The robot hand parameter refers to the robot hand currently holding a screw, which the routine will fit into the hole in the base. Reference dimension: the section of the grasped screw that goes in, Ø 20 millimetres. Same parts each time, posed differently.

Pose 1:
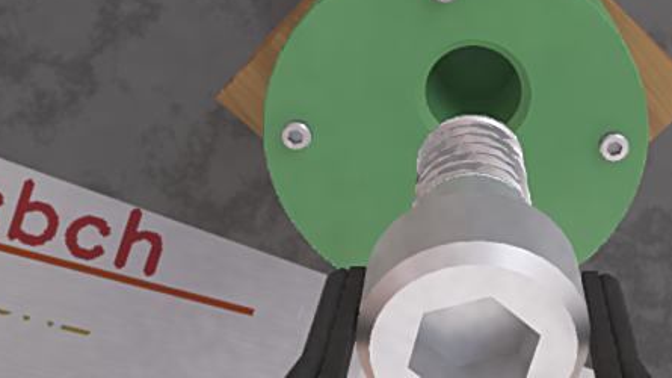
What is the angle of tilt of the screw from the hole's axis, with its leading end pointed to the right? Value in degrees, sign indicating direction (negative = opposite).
-2
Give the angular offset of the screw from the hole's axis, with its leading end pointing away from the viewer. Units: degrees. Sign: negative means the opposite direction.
-5
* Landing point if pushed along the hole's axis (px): [473, 107]

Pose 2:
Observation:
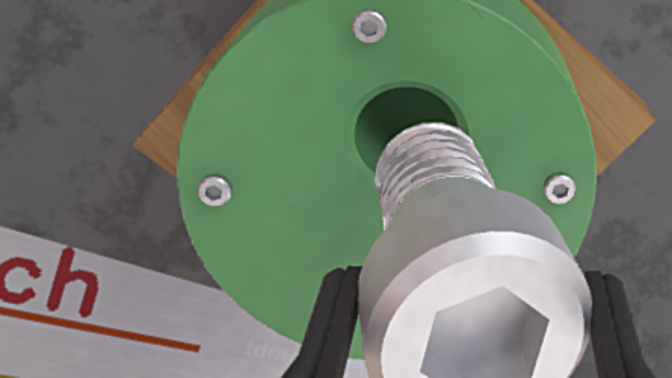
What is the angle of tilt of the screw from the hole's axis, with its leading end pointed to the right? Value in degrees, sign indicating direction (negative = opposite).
-10
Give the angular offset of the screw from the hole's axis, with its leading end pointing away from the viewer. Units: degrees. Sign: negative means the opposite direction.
0
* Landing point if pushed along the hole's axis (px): [429, 140]

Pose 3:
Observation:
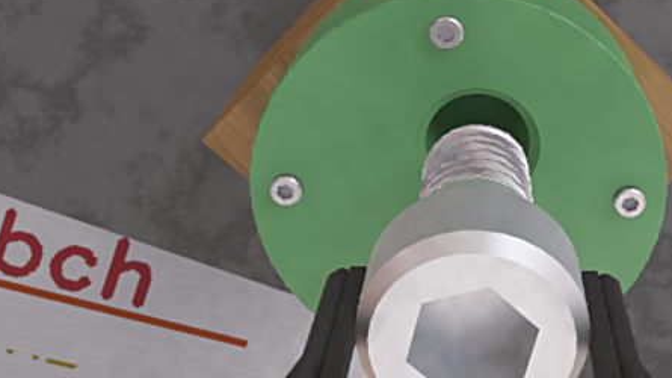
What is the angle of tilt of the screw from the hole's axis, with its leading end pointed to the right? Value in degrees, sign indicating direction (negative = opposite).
0
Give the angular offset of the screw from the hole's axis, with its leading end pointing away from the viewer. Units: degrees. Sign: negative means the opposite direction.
0
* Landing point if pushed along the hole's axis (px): [477, 146]

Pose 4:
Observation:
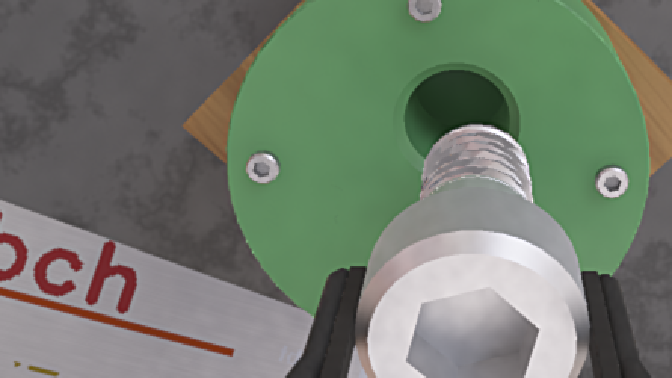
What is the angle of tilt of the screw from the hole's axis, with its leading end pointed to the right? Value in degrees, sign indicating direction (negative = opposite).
-1
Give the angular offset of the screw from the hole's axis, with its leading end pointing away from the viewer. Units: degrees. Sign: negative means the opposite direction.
-3
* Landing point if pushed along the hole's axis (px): [477, 151]

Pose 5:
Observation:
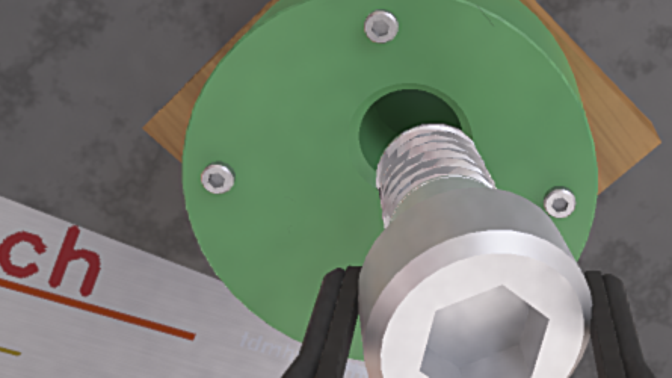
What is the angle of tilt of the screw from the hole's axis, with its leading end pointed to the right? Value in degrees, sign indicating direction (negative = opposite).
-13
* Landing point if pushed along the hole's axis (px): [433, 142]

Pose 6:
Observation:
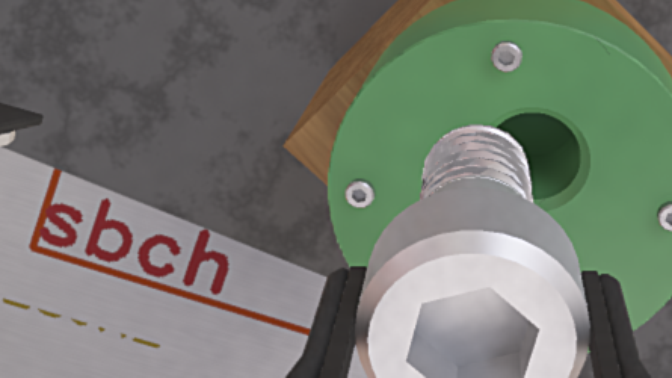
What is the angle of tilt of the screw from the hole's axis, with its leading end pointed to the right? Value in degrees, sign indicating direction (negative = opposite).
-4
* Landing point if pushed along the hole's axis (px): [486, 118]

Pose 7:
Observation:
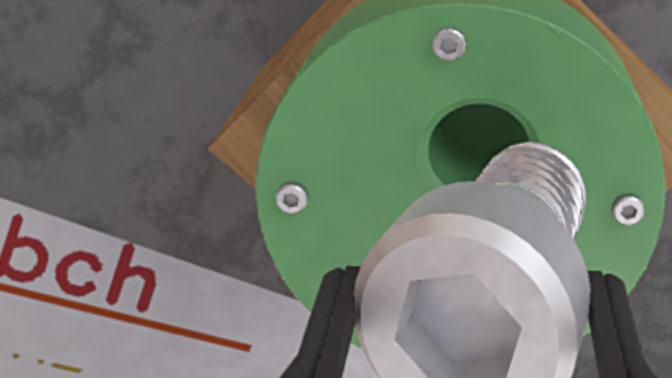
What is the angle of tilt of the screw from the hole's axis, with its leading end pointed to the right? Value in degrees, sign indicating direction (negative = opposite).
15
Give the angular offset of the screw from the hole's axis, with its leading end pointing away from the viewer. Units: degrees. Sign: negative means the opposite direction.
7
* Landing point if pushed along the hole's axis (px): [530, 156]
